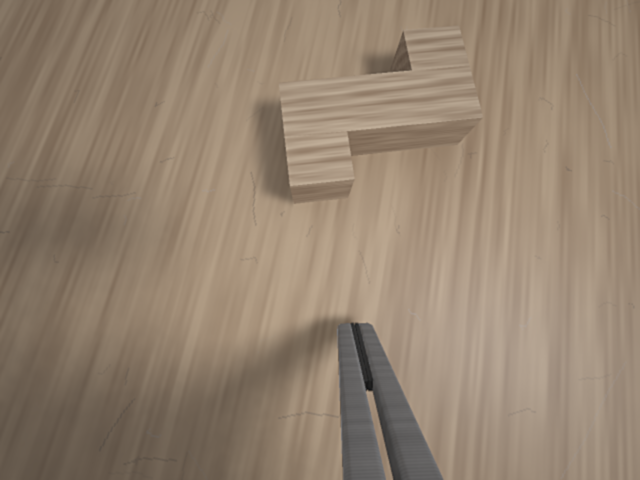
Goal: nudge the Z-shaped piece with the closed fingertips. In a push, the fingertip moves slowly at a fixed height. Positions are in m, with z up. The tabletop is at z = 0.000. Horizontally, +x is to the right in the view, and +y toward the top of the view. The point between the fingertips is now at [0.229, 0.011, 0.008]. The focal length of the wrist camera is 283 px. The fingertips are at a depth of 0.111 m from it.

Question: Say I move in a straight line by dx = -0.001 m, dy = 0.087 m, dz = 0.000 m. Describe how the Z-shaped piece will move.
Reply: It slides, and turns clockwise by about 20° (seen from above).
